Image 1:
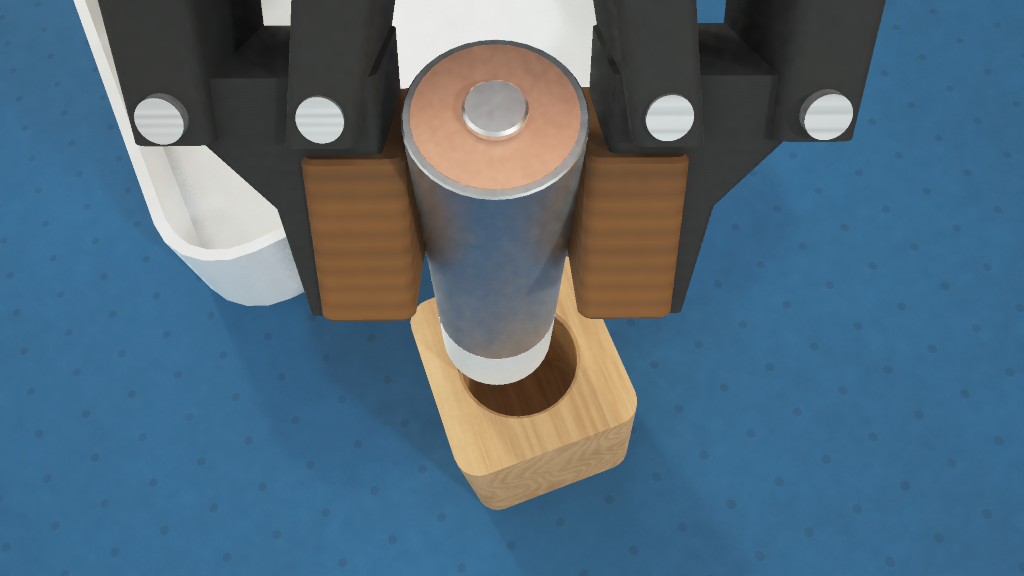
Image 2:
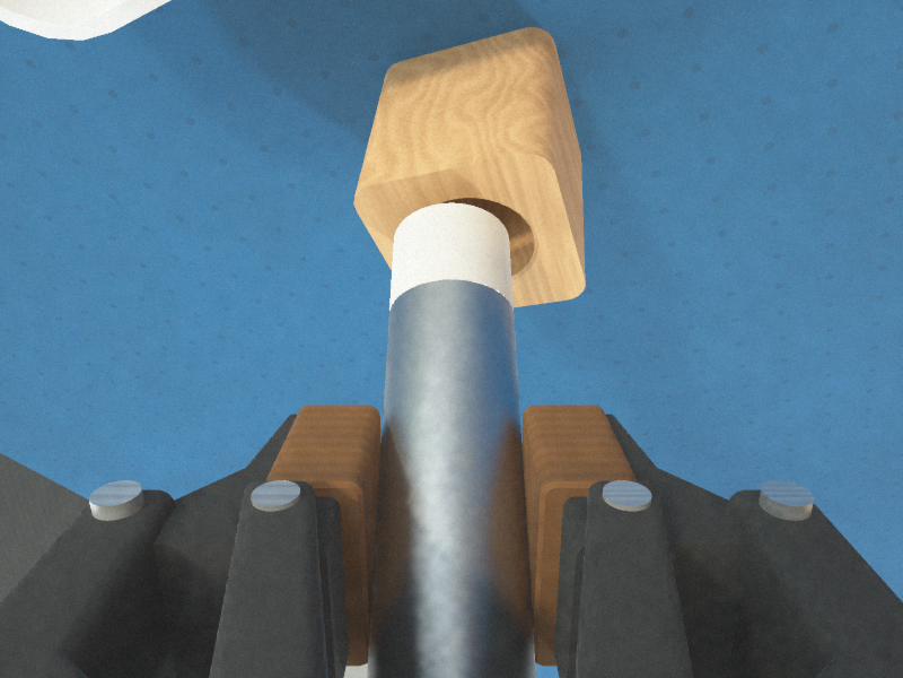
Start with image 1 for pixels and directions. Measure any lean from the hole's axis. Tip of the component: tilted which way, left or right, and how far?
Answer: 4.6° to the left
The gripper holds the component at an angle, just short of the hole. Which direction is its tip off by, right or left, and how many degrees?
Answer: Left, 4.6 degrees
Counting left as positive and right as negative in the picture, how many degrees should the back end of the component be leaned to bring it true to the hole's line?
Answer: 4.6°
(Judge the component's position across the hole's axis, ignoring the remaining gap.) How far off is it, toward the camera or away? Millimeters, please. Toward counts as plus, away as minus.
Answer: -4 mm
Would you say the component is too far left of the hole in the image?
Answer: Yes
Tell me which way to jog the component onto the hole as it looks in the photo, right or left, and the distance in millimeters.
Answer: Right, 3 millimeters
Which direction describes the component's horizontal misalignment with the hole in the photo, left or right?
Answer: Left
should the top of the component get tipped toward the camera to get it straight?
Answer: no
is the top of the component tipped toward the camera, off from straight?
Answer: yes
